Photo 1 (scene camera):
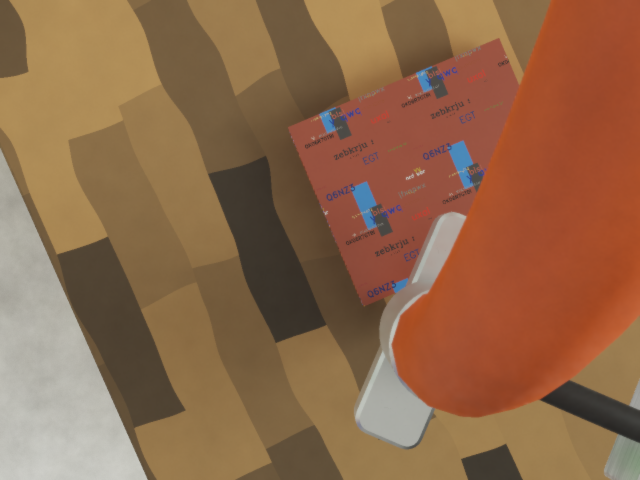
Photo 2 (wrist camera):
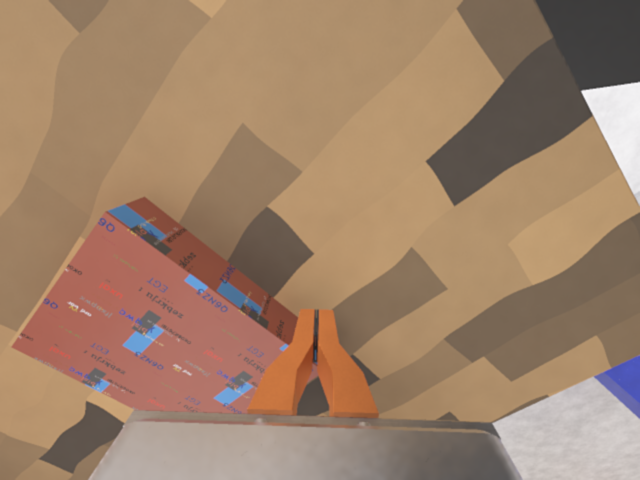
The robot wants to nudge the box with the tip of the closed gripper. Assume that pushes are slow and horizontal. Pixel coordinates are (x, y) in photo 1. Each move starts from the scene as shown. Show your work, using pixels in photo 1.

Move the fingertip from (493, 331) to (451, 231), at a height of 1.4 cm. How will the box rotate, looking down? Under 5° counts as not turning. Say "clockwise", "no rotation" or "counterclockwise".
Center of mass: (428, 173)
Looking along the push, its line passes 0.1 cm left of the center of mass.
That leaves almost no lever to turn it.
Answer: no rotation

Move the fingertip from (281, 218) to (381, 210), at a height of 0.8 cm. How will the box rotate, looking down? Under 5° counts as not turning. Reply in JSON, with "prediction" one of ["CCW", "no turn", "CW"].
Center of mass: (428, 173)
Looking along the push, its line passes 2.1 cm right of the center of mass.
Pushing on the right turns it counterclockwise.
Answer: {"prediction": "CCW"}

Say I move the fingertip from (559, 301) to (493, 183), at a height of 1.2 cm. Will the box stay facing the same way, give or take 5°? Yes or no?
Center of mass: (428, 173)
Looking along the push, its line passes 3.3 cm right of the center of mass.
Pushing on the right turns it counterclockwise.
Answer: No
